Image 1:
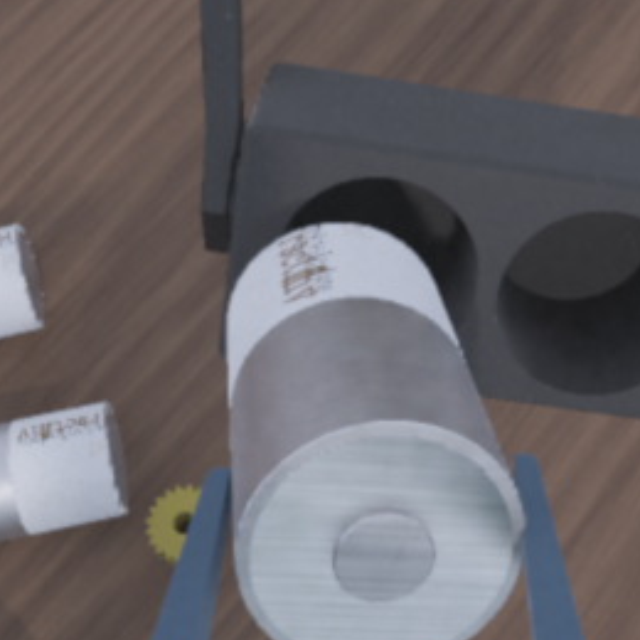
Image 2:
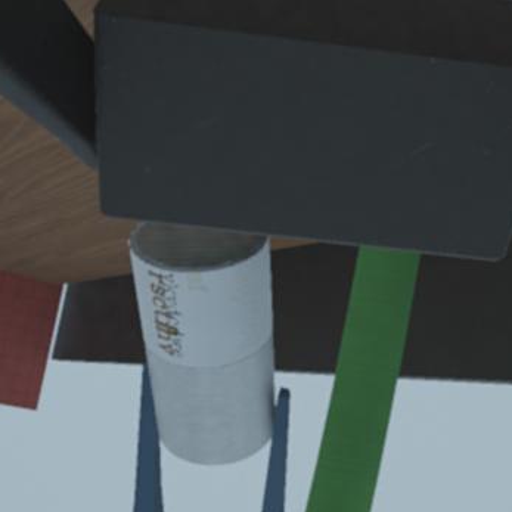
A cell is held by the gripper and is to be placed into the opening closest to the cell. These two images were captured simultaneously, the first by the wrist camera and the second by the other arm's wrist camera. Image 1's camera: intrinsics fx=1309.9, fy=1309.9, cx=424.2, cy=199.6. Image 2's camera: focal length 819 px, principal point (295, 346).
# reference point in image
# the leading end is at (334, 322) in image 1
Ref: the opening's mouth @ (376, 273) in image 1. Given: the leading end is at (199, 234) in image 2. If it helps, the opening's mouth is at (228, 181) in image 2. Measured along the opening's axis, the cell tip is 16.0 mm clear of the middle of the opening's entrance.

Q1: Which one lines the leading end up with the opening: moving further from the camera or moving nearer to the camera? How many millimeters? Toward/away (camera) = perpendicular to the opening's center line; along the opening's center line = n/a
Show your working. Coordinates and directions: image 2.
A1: Image 2: leading end at (199, 234), opening at (228, 181)
Image 1: leading end at (334, 322), opening at (376, 273)
Let g be the gap along the axis, d the offset away from image 2's camera, and s the offset to the right in image 2
s ≈ -5.7 mm
In image 2 it looks 13.0 mm out along the axis: 0.88 g - 0.47 d - 0.01 s = 13.0
In image 1 it looks 7.8 mm out along the axis: 0.4 g + 0.91 d + 0.13 s = 7.8
Solving: g = 16.0 mm, d = 2.4 mm
So: 2.4 mm nearer

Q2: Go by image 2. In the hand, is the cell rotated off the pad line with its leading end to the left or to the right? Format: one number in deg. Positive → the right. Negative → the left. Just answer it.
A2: -8

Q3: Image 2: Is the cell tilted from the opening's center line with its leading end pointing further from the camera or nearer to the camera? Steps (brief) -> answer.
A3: Leading end at (199, 234)
50 mm back along its center line: (214, 394)
If it were straight, that would be at (190, 389)
The difference has a component of 5.1 px nearer to the camera
At about 2.48 px/mm, that's 5.1 / 2.48 = 2.1 mm
Its tail end leans asin(2.1 / 50) = 2° that way, so its leading end points further from the camera
So: Further

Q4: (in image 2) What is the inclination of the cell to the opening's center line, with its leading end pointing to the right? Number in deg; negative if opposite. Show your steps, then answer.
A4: Leading end at (199, 234)
50 mm back along its center line: (214, 394)
If it were straight, that would be at (190, 389)
The difference has a component of 25.2 px to the right
At about 3.66 px/mm, that's 25.2 / 3.66 = 6.9 mm
Its tail end leans asin(6.9 / 50) = 8° that way, so its leading end points to the left
So: -8

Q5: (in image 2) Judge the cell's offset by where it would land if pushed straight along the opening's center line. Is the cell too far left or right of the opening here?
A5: left
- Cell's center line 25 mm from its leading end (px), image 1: (350, 399)
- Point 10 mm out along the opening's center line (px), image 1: (374, 299)
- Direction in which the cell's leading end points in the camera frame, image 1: [-0.15, -0.34, 0.93]
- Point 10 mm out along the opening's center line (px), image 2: (224, 219)
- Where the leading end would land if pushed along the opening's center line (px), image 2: (202, 173)
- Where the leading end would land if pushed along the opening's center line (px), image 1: (340, 279)
